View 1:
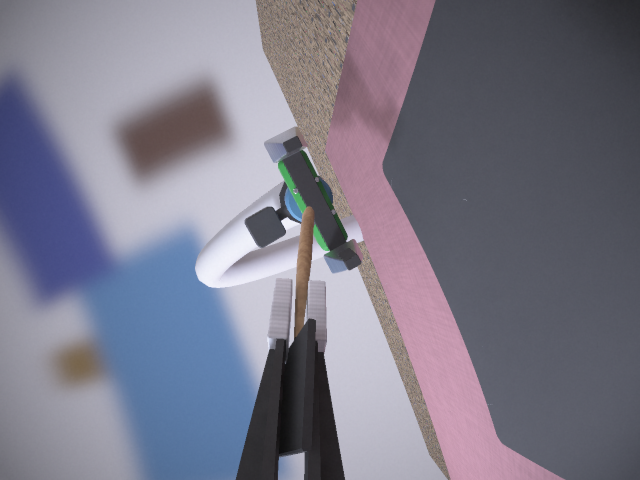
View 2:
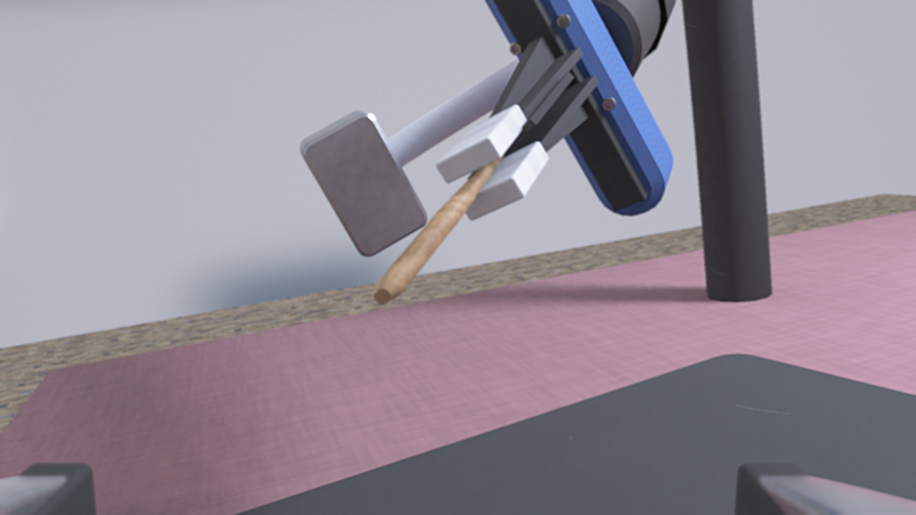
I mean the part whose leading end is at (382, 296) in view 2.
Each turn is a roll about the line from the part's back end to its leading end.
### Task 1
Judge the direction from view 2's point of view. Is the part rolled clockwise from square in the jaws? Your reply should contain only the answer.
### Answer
no
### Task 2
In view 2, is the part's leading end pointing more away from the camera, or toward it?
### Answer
toward
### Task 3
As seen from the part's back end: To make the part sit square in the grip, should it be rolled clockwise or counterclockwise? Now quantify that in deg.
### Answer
counterclockwise, 15°
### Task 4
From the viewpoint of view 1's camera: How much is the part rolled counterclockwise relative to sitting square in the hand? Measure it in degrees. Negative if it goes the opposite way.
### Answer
-15
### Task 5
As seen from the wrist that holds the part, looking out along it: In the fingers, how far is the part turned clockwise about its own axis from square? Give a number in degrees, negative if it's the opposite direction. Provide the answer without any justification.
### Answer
15
